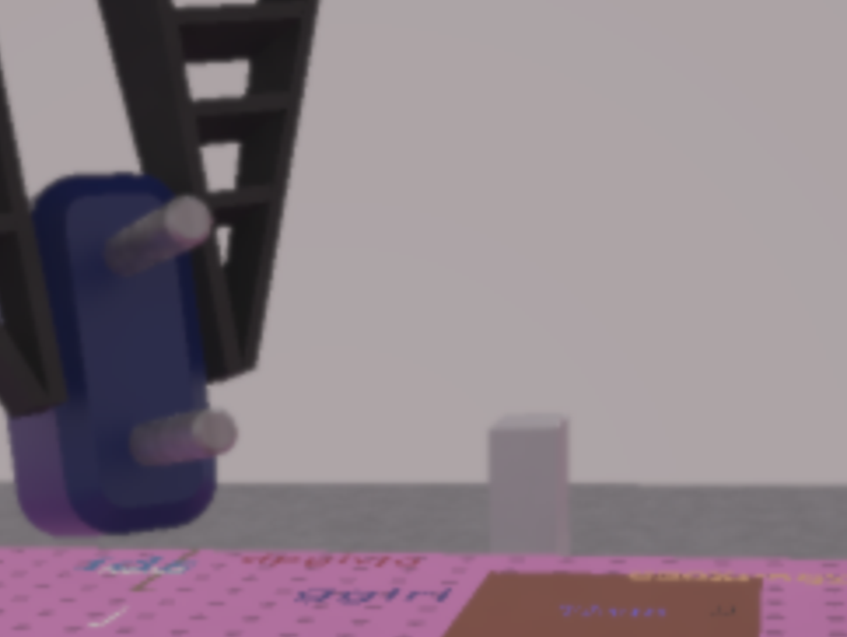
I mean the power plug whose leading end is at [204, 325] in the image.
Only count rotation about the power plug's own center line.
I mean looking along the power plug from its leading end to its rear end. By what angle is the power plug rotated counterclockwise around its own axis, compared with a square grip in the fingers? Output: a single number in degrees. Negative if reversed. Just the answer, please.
-4
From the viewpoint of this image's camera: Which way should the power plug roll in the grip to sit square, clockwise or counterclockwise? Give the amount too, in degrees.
4° counterclockwise
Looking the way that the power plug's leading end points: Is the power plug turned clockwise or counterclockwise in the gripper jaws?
counterclockwise
